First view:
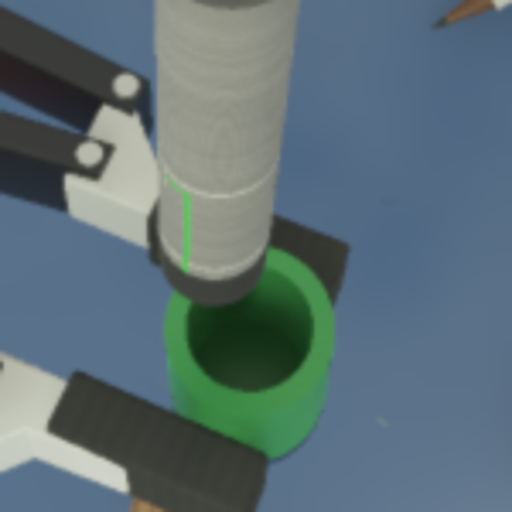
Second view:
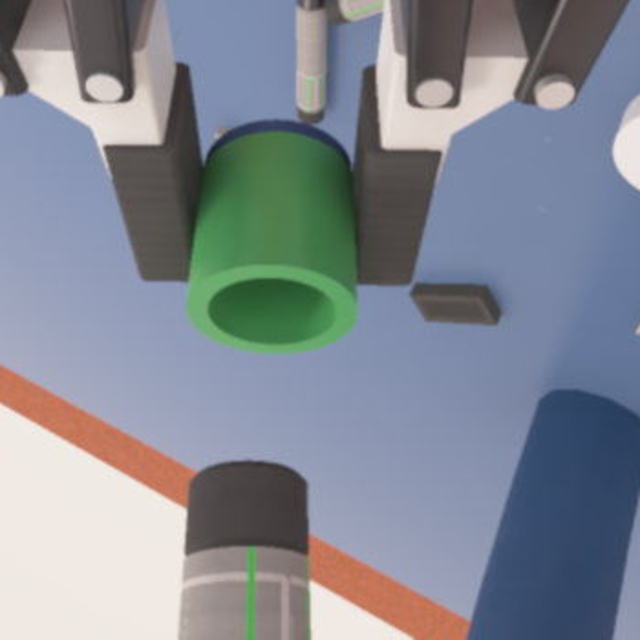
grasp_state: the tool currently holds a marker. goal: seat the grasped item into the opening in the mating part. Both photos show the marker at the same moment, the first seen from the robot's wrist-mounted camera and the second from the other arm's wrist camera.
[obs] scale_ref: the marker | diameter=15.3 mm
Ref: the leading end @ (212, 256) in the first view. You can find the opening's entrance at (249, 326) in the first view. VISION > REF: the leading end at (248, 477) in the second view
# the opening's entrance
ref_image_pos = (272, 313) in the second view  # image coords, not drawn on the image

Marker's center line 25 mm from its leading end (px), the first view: (217, 176)
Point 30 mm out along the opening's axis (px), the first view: (251, 251)
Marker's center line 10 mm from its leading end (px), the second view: (246, 561)
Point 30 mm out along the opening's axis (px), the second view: (263, 509)
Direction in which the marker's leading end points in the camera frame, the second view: [-0.01, -0.79, 0.61]
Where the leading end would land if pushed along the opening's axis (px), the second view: (258, 295)
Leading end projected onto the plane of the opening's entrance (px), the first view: (214, 324)
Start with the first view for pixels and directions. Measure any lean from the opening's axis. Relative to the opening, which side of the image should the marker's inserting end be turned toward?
Right
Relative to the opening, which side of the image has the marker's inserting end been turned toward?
Left
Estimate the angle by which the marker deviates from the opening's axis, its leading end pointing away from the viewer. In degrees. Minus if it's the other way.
-1
